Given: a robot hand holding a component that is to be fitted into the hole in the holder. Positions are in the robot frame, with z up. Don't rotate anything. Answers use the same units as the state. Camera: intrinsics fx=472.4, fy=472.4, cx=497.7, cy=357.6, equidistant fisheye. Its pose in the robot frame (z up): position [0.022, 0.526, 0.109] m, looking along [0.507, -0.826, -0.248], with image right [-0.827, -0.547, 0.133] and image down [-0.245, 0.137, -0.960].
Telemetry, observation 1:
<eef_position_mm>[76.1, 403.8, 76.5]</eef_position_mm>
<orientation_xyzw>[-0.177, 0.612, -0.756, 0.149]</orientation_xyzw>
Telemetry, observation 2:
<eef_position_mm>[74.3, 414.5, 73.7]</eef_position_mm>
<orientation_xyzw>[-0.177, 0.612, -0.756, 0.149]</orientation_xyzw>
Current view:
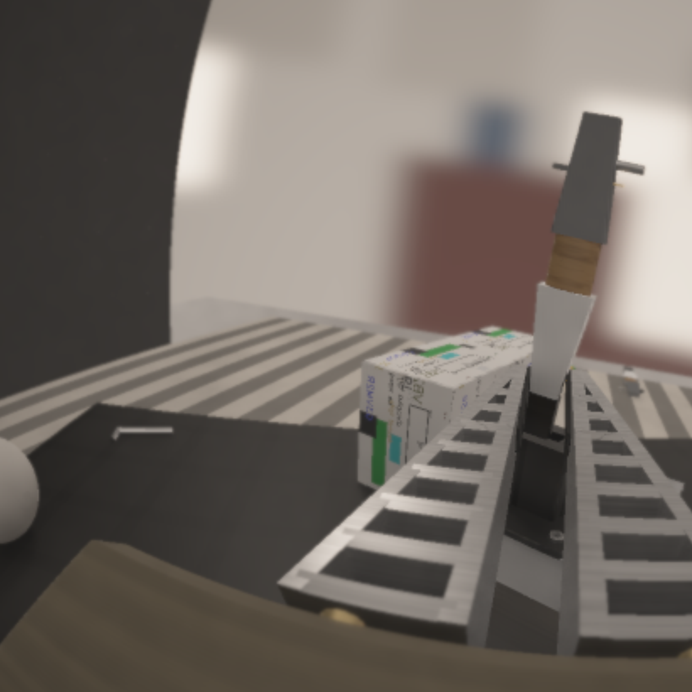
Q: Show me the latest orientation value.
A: [-0.177, 0.612, -0.756, 0.149]
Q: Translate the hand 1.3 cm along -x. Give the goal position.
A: [61.3, 414.5, 73.7]
